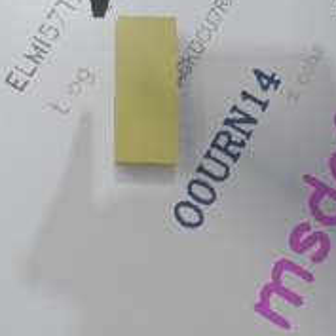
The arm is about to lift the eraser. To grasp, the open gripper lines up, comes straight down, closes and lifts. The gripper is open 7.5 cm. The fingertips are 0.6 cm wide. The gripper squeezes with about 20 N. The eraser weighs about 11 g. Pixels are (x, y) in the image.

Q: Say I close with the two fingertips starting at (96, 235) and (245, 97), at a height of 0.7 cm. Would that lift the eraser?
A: No.
